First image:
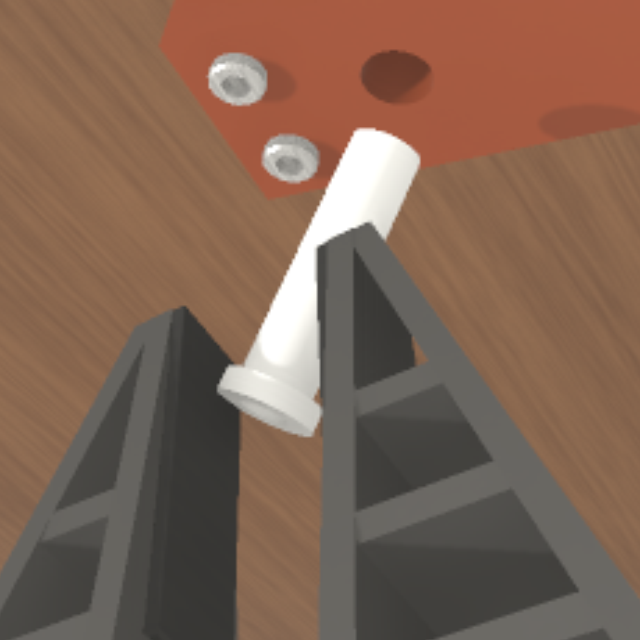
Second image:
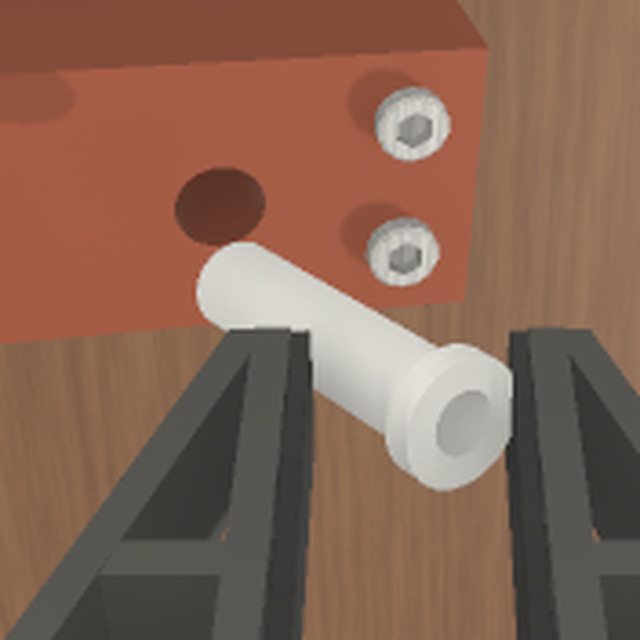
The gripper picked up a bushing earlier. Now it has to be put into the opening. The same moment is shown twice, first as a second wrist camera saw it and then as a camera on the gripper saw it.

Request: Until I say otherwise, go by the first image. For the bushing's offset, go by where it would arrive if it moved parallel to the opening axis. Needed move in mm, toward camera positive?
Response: -0.7 mm
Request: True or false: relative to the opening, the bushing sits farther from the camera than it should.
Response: False
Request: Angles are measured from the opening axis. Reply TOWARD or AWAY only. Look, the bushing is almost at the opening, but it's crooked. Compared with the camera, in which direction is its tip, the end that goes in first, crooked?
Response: TOWARD
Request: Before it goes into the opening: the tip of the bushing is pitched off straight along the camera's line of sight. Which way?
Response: Toward the lens
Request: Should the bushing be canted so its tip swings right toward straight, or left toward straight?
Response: Left
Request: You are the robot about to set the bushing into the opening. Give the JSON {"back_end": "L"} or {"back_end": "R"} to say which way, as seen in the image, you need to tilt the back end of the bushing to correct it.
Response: {"back_end": "R"}
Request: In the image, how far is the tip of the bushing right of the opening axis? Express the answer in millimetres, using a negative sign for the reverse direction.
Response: 0.1
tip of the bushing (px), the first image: [386, 148]
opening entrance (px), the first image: [397, 78]
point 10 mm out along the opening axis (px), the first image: [383, 160]
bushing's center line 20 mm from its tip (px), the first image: [287, 362]
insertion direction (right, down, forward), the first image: [0.17, -0.74, 0.65]
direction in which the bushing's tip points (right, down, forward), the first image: [0.42, -0.85, 0.32]
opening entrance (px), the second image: [220, 207]
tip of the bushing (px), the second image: [236, 284]
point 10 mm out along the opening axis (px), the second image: [243, 282]
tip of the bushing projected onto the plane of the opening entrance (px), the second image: [214, 214]
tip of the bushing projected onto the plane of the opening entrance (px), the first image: [399, 72]
